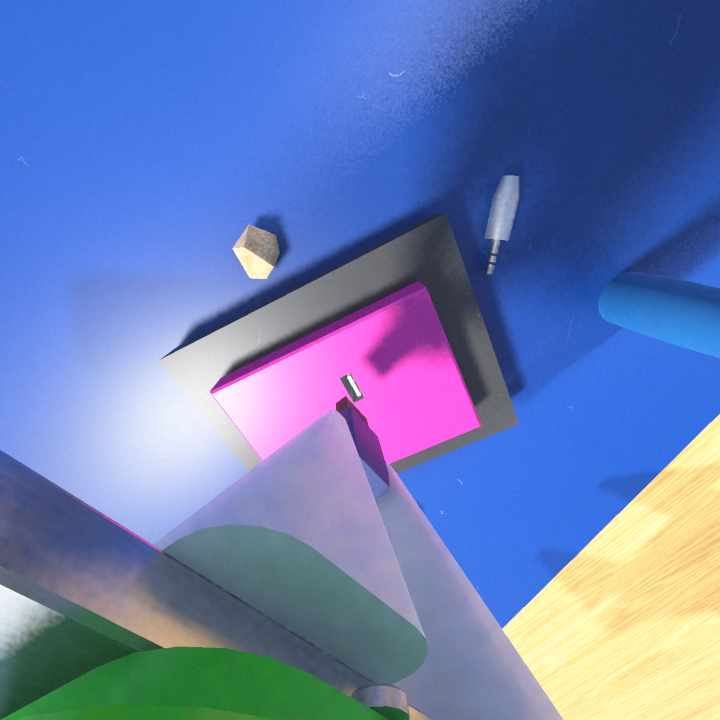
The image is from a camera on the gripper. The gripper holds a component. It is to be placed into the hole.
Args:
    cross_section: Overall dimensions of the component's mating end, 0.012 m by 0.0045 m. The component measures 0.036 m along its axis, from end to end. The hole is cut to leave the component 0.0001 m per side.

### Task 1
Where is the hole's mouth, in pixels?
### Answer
(352, 388)
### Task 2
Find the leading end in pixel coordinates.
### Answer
(351, 411)
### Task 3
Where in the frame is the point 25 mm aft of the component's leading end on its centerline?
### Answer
(358, 453)
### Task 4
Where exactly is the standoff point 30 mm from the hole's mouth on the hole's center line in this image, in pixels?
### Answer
(354, 434)
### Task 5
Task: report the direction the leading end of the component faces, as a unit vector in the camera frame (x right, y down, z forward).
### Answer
[-0.10, -0.31, 0.95]
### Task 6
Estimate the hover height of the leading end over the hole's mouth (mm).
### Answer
16 mm
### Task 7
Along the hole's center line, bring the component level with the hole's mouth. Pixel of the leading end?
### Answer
(350, 389)
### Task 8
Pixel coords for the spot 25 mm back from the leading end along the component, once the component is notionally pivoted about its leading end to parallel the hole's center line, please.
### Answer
(353, 459)
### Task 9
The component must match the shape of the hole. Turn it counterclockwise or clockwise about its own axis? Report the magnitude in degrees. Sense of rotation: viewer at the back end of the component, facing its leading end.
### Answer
clockwise, 12 degrees
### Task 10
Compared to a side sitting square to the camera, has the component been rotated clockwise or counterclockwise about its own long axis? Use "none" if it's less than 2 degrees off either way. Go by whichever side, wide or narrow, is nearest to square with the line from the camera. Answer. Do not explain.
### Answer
counterclockwise
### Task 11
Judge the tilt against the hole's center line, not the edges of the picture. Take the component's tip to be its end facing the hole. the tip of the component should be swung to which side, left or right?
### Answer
right
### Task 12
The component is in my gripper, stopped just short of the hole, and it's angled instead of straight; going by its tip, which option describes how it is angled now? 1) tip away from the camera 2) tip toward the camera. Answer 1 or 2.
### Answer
1
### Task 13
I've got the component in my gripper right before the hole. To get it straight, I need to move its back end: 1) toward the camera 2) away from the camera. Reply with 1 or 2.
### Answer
2
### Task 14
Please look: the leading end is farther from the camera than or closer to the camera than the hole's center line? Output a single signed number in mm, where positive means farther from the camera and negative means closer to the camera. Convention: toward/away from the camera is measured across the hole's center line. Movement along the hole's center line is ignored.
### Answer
0
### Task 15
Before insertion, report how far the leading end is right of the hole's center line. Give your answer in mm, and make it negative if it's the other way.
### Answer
-1
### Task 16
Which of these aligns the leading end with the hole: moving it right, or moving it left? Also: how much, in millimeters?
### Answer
right, 1 mm
